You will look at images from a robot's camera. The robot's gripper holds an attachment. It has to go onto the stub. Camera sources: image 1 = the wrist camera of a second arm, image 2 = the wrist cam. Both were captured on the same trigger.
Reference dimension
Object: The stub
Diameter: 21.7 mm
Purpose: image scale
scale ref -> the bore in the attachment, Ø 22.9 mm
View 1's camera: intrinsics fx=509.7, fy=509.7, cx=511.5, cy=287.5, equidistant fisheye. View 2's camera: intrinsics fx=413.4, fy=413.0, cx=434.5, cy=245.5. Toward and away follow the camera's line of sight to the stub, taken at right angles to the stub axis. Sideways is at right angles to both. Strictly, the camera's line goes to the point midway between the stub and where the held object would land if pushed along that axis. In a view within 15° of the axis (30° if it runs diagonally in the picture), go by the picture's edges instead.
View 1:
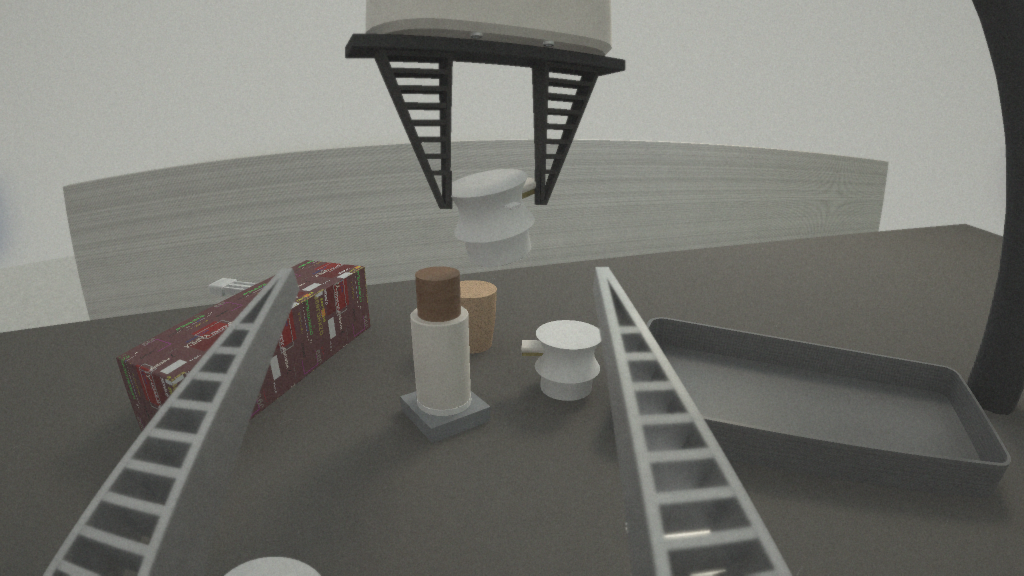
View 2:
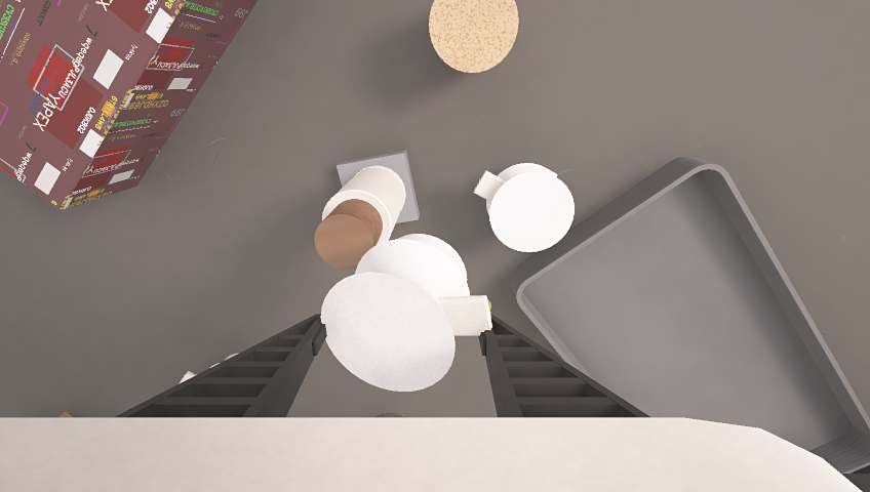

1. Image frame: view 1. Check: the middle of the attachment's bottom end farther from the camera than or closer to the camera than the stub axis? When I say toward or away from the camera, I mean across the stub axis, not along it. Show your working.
View 1: leading end at [499, 252], stub at [437, 273]
View 2: leading end at [423, 274], stub at [344, 242]
Let g be the gap along the axis, d the offset away from view 1's camera, and s the offset to the right in view 1
s ≈ 30.3 mm
In view 1 it looks 9.0 mm out along the axis: 0.95 g + 0.32 d - 0.02 s = 9.0
In view 2 it looks -5.9 mm out along the axis: 0.43 g - 0.87 d - 0.23 s = -5.9
Solving: g = 9.0 mm, d = 3.2 mm
Answer: farther

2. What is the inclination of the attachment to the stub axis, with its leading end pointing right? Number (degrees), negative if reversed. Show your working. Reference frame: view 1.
Leading end at [499, 252]
30 mm back along its center line: [488, 194]
If it were straight, that would be at [500, 190]
The difference has a component of 12.2 px left
At about 2.15 px/mm, that's 12.2 / 2.15 = 5.7 mm
Its rear end leans asin(5.7 / 30) = 11° that way, so its leading end points right
Answer: 11

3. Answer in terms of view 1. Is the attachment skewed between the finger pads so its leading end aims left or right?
right

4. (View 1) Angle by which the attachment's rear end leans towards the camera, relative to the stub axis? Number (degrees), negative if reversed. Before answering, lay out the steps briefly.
If it were straight, the attachment would be seen about 74° from end-on
It's seen about 66° from end-on
Its rear end leans 74 - 66 = 8° closer to the camera, so its leading end points farther from the camera
Answer: 8
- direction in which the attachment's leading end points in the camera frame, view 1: [0.17, 0.86, 0.48]
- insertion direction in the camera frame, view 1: [-0.01, 0.94, 0.35]
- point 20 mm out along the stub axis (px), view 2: [328, 265]
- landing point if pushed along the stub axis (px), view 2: [425, 263]
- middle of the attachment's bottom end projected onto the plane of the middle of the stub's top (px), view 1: [499, 270]

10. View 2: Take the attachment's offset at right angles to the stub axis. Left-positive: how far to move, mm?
30.2 mm
